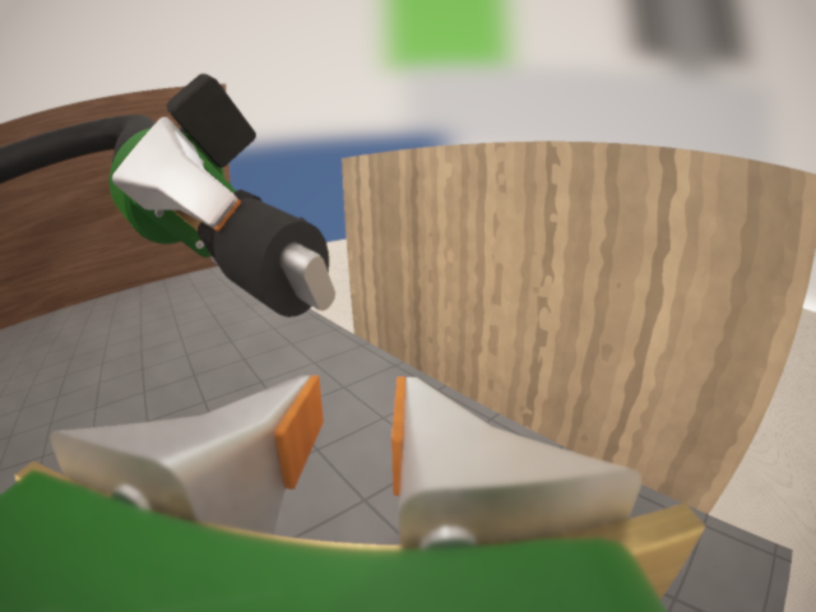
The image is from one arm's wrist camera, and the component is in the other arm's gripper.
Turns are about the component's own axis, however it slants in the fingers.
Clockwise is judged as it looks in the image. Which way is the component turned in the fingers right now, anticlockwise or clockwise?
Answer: Clockwise
